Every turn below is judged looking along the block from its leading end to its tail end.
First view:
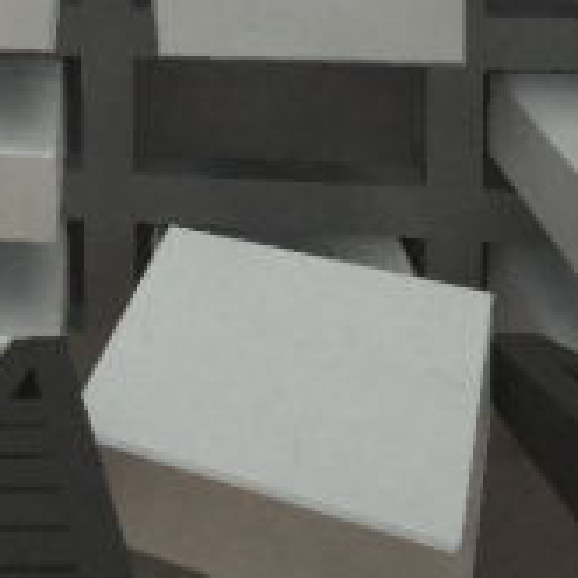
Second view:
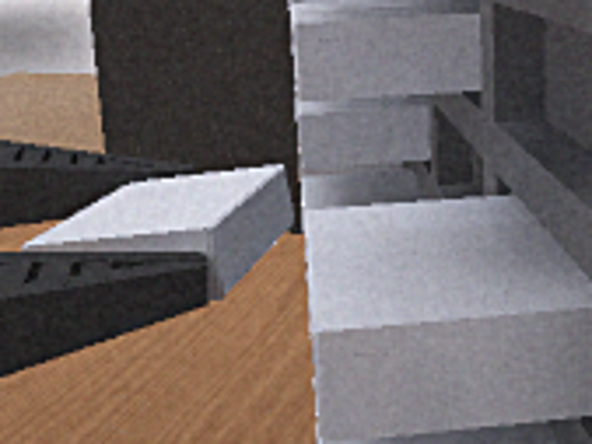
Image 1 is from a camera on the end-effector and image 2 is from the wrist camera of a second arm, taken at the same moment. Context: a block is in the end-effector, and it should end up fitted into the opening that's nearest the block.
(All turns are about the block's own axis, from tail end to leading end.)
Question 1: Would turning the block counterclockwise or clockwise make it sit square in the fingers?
Counterclockwise
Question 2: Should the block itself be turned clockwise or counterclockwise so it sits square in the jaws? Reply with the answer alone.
Counterclockwise
